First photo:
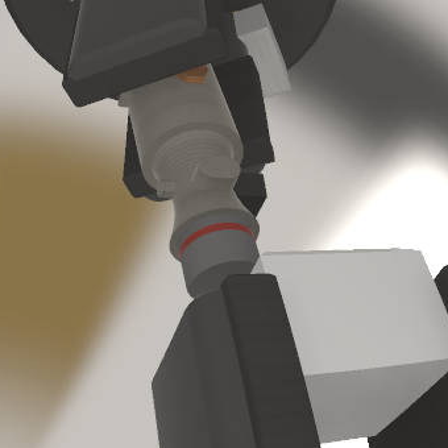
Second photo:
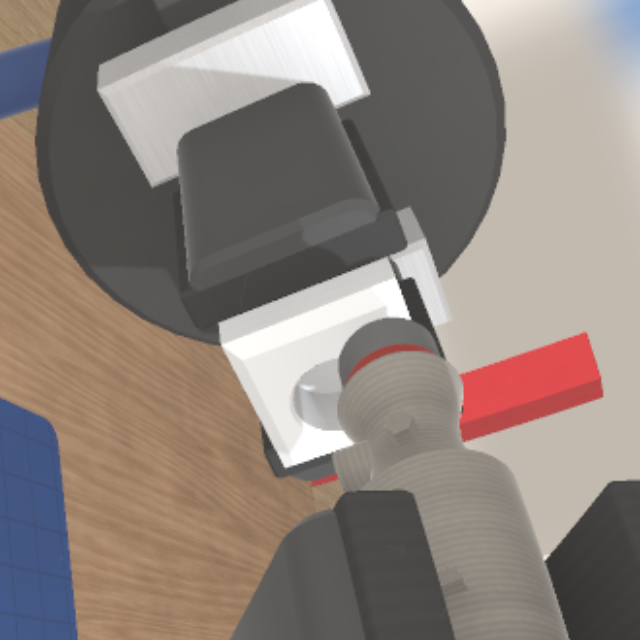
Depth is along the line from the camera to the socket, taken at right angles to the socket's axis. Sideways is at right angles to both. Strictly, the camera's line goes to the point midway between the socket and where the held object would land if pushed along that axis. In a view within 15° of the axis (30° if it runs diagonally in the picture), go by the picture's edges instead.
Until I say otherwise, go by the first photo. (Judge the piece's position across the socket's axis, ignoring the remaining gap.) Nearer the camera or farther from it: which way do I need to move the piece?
Nearer the camera.
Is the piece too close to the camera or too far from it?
Too far
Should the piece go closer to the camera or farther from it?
Closer
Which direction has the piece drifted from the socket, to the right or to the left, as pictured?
It has drifted to the left.
